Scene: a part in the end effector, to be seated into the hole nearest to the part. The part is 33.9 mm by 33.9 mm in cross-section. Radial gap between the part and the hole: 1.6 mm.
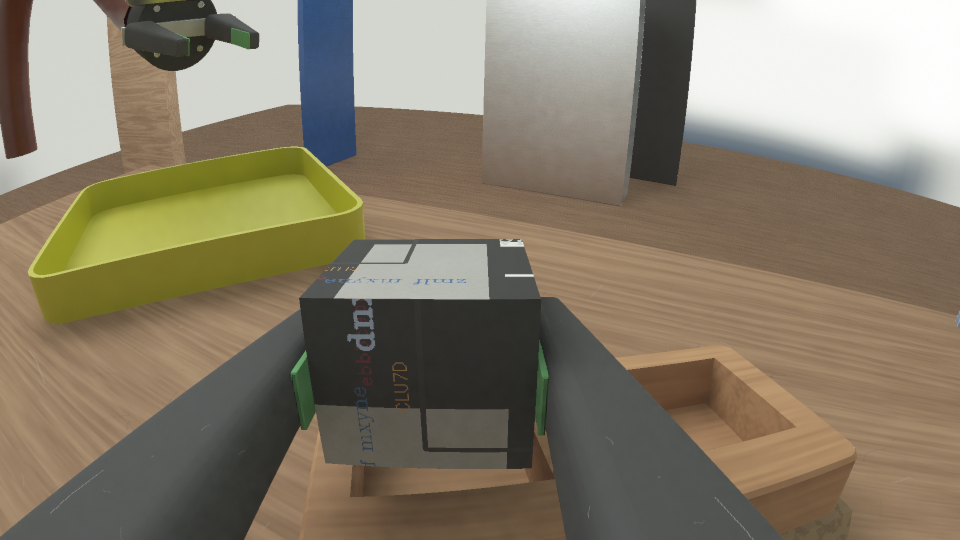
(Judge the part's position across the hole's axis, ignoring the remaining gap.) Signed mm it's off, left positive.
1.7 mm
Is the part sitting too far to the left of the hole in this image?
Yes
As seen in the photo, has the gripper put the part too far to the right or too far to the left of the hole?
It has put it too far to the left.
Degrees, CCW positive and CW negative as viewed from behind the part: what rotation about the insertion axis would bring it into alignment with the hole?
9°
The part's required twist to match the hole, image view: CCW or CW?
CCW
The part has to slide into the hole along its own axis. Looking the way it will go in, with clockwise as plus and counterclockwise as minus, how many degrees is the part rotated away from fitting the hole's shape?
+9°
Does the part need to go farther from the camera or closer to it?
Farther from the camera, by 5.9 mm.
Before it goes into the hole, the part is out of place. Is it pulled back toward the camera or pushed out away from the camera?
Pulled back
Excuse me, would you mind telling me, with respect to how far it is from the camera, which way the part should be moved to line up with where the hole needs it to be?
Farther from the camera
